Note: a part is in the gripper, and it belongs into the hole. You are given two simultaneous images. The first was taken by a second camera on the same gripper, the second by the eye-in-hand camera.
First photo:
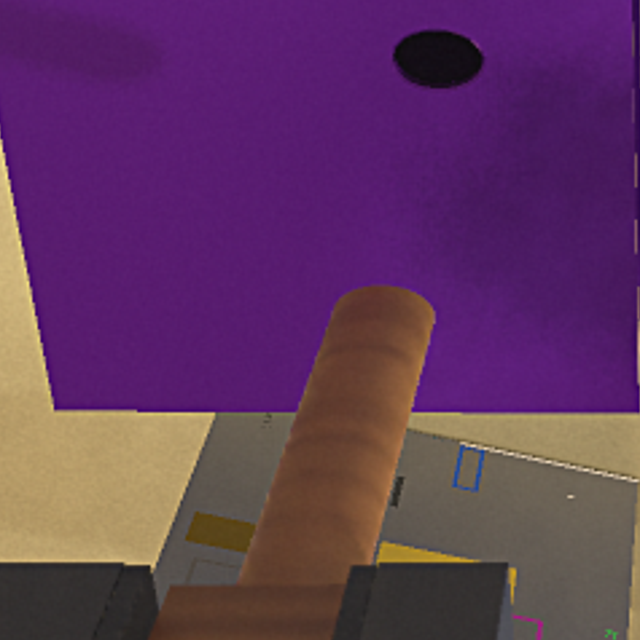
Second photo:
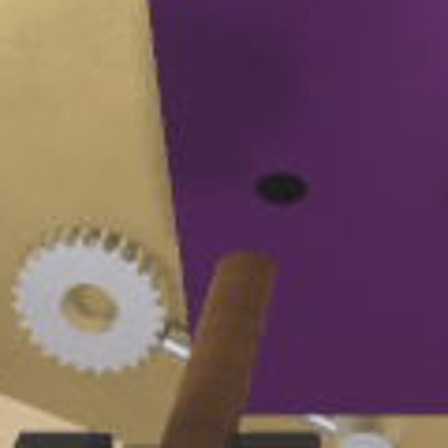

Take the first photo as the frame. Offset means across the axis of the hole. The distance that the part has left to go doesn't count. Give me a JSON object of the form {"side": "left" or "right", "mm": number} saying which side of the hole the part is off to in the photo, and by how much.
{"side": "right", "mm": 1.8}

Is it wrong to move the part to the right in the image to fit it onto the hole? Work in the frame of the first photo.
Yes

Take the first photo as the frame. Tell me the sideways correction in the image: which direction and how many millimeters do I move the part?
Left, 1.8 mm

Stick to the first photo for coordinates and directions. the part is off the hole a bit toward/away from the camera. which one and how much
away, 5.5 mm

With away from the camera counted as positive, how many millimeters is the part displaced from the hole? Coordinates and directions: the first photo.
5.5 mm

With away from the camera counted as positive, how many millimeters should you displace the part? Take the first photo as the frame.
-5.5 mm

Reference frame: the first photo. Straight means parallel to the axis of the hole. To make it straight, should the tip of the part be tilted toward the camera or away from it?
The tip should be tilted 2° toward the camera.

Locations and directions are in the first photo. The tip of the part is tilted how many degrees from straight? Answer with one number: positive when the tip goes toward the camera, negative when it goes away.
-2°

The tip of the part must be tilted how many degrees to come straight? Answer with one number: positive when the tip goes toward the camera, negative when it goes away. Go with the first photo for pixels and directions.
+2°
